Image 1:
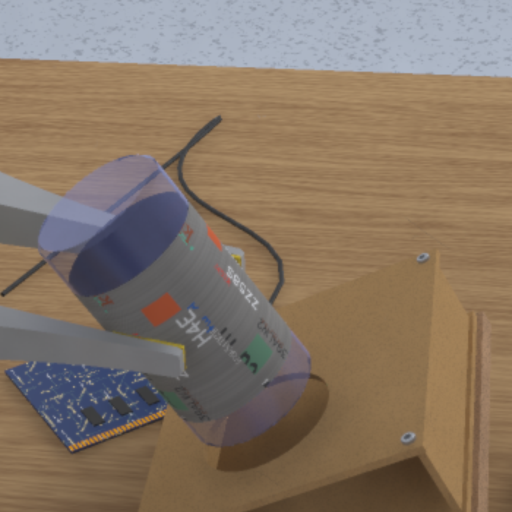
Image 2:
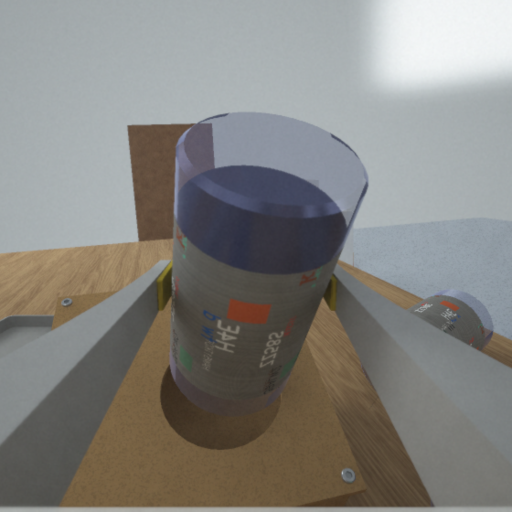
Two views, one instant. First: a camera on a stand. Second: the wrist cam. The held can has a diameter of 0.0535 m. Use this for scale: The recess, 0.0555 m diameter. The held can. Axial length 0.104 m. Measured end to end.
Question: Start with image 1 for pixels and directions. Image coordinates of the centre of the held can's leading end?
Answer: (254, 396)
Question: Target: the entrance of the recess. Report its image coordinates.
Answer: (265, 421)
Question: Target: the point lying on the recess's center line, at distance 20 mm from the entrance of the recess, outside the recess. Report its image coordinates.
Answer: (240, 383)
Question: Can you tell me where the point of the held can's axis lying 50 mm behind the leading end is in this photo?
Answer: (179, 306)
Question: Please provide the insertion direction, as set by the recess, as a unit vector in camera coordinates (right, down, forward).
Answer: [0.52, 0.77, 0.36]
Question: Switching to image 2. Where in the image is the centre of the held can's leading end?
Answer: (230, 358)
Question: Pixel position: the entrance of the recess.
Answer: (221, 386)
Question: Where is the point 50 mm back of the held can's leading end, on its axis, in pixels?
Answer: (246, 283)
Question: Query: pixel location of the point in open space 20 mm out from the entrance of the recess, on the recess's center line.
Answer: (222, 361)
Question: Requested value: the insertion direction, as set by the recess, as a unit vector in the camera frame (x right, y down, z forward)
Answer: [-0.06, 0.79, 0.61]
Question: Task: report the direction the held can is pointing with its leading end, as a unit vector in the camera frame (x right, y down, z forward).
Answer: [-0.14, 0.75, 0.65]
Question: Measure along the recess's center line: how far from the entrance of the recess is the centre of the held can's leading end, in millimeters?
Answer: 15 mm
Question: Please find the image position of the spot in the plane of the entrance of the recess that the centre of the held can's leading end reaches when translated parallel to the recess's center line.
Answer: (229, 377)
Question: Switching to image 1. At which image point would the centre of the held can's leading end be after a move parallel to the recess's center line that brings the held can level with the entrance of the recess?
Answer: (273, 424)
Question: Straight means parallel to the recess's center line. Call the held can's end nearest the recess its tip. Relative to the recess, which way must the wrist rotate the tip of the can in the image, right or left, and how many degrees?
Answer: Left, 5 degrees
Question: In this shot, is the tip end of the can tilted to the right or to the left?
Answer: It's tilted to the right.
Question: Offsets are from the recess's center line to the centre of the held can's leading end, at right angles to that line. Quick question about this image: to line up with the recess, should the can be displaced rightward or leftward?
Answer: It should be displaced leftward.
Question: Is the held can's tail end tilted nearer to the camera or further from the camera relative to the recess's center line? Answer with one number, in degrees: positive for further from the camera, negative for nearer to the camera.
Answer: -2
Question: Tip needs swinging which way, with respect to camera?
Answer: Toward the camera.
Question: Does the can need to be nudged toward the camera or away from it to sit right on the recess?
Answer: Away from it
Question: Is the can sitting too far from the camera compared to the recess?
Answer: No
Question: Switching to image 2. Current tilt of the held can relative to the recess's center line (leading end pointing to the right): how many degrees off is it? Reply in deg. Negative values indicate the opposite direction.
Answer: -5
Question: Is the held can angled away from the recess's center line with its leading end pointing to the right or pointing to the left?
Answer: left
